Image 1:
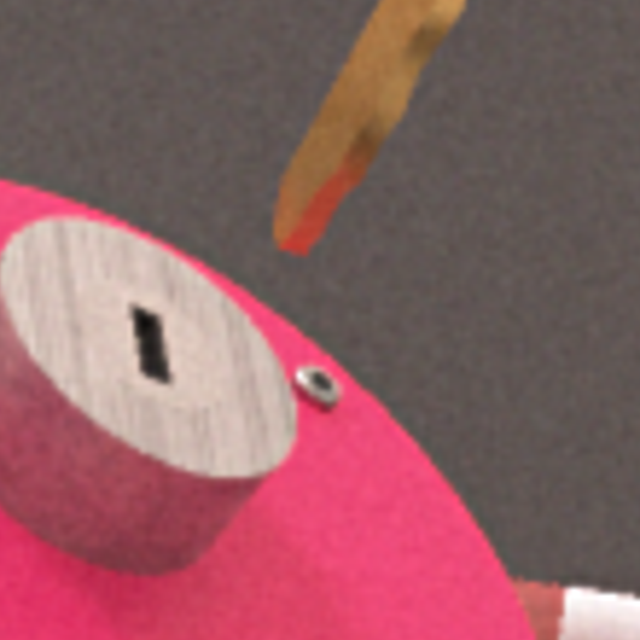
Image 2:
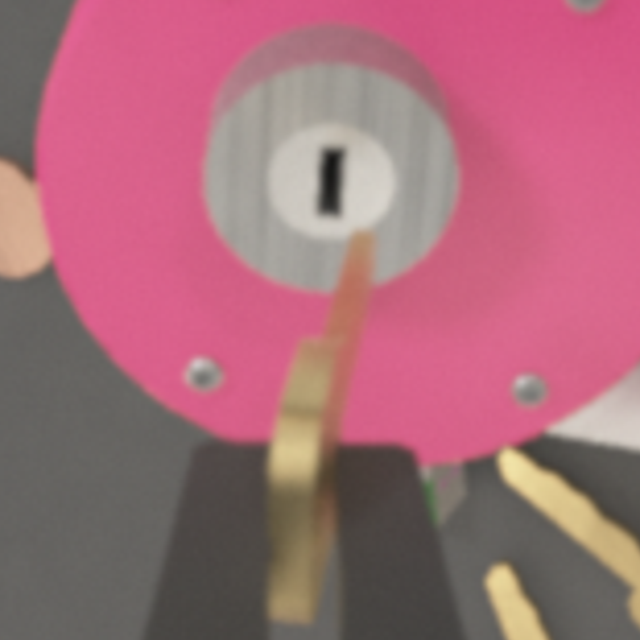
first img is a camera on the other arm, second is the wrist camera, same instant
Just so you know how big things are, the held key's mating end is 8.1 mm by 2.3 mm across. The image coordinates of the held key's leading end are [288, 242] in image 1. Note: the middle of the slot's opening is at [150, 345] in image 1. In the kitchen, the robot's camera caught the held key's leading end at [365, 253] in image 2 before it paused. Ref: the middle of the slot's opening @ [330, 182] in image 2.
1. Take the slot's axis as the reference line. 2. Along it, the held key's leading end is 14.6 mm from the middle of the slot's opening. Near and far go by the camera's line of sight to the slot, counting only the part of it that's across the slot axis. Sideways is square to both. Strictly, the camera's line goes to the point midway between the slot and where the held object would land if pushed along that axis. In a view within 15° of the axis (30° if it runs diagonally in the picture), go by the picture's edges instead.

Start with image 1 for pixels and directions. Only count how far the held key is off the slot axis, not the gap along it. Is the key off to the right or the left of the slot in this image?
The right
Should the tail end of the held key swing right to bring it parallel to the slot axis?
yes
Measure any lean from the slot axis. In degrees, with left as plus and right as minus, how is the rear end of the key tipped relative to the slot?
+8°
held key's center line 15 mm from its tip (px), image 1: [371, 94]
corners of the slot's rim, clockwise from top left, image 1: [129, 303], [159, 315], [172, 387], [141, 375]
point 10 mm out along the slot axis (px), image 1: [218, 260]
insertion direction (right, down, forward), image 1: [-0.50, 0.66, 0.57]
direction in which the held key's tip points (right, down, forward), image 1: [-0.37, 0.73, 0.58]
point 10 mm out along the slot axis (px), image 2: [331, 224]
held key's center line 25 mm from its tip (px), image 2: [334, 372]
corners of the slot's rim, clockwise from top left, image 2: [320, 145], [346, 147], [341, 217], [315, 216]
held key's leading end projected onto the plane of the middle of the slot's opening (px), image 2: [362, 189]
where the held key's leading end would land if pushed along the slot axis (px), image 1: [188, 365]
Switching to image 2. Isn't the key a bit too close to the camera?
No
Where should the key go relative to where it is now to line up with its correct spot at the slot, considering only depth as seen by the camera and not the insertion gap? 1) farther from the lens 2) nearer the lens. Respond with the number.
2
